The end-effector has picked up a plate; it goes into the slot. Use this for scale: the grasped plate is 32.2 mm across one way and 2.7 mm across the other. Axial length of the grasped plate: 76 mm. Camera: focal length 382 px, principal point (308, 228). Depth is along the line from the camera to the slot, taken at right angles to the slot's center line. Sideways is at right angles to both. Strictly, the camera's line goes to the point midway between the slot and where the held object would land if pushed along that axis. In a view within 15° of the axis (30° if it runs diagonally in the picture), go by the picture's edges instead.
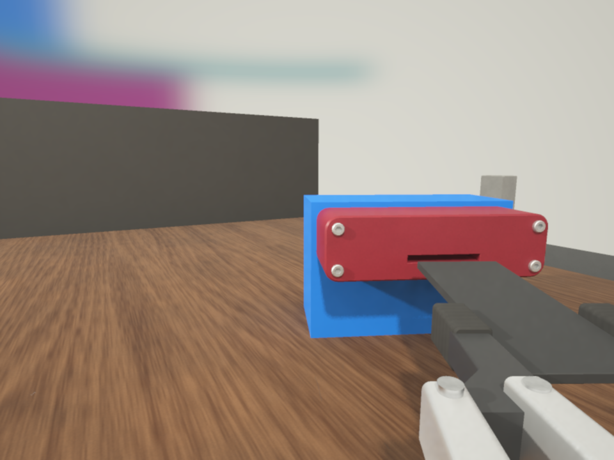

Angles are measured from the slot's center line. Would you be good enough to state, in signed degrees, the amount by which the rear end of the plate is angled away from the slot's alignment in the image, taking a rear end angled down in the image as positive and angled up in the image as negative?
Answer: +6°

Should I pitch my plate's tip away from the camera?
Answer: No.

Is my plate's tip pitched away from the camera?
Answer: Yes.
